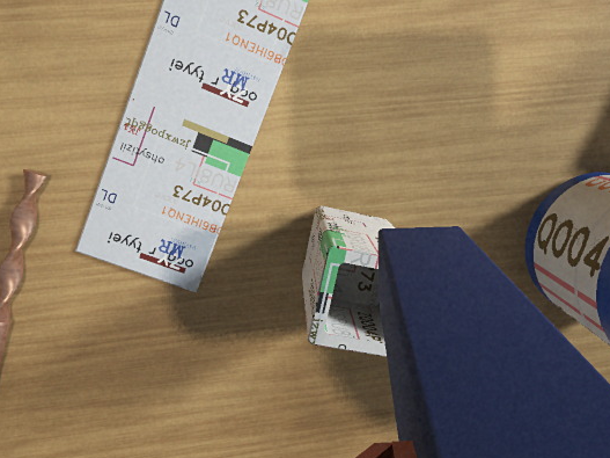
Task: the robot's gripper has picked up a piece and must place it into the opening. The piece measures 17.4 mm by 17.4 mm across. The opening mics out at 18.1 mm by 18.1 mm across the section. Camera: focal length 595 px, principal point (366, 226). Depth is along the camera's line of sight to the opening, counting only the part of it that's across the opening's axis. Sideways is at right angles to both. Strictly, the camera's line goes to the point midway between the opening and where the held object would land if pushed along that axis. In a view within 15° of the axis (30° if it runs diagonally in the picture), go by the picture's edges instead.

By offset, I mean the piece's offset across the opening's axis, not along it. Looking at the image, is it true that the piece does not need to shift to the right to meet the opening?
Yes

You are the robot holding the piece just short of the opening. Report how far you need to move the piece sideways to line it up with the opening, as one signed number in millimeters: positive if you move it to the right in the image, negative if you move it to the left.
-14.0 mm

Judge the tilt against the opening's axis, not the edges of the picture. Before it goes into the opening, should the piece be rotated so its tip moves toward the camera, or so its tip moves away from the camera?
It should be rotated so its tip moves toward the camera.

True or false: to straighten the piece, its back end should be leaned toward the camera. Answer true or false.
false

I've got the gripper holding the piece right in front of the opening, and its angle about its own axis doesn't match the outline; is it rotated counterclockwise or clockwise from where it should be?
It's rotated 14° counterclockwise from where it should be.

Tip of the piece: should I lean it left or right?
Left.

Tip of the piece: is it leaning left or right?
Right.

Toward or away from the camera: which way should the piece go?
Away from the camera

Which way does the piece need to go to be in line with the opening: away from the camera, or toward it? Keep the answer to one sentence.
It needs to go away from the camera.
